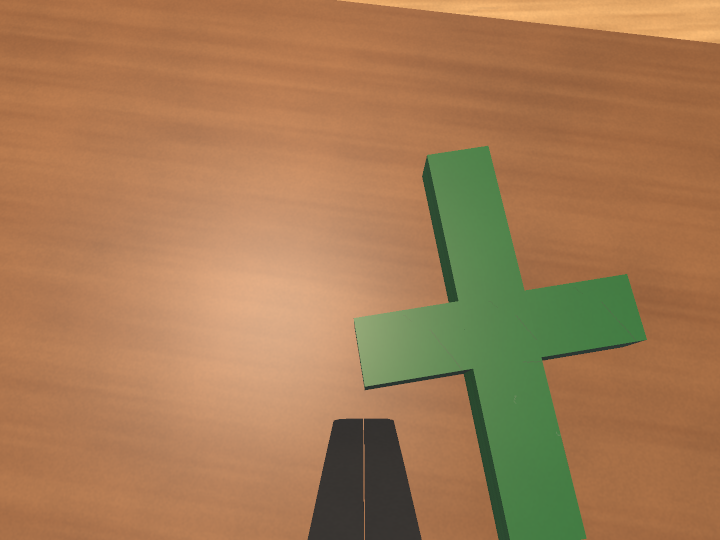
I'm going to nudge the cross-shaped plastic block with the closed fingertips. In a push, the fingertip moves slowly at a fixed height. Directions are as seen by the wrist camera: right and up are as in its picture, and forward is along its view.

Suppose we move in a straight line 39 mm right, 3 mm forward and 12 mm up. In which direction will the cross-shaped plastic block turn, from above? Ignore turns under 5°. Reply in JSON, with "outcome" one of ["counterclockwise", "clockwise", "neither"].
{"outcome": "counterclockwise"}
